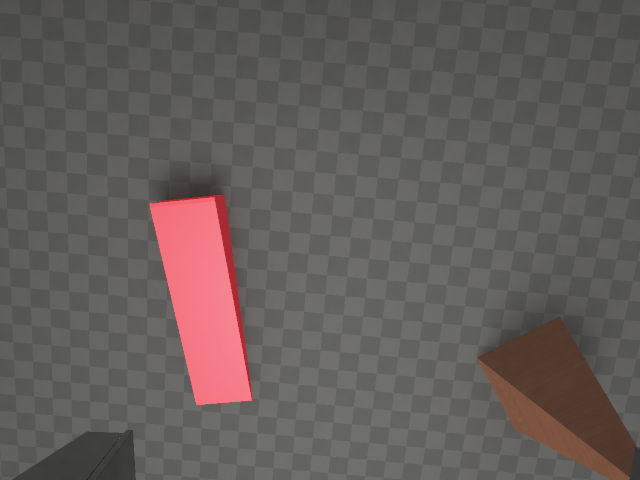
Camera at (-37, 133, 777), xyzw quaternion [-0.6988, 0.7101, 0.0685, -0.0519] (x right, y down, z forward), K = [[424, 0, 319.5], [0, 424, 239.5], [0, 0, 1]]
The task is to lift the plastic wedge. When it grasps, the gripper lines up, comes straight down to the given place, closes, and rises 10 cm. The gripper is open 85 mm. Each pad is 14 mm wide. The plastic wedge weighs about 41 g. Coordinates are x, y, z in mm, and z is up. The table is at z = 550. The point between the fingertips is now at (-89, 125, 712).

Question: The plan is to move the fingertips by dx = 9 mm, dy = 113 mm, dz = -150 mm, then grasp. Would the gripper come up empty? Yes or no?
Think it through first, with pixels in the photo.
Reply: Open fingertips: (50, 253) and (210, 257)
Their height above the table: 12 mm
Way in: a finger hits the plastic wedge at (208, 246).
Answer: Yes

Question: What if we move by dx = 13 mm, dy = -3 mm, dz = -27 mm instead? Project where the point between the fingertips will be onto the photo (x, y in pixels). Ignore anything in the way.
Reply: (380, 340)

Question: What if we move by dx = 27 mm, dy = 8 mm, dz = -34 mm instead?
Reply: (332, 275)

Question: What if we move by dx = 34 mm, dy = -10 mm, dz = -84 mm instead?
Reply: (380, 218)

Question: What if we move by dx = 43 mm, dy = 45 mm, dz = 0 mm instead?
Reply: (93, 233)
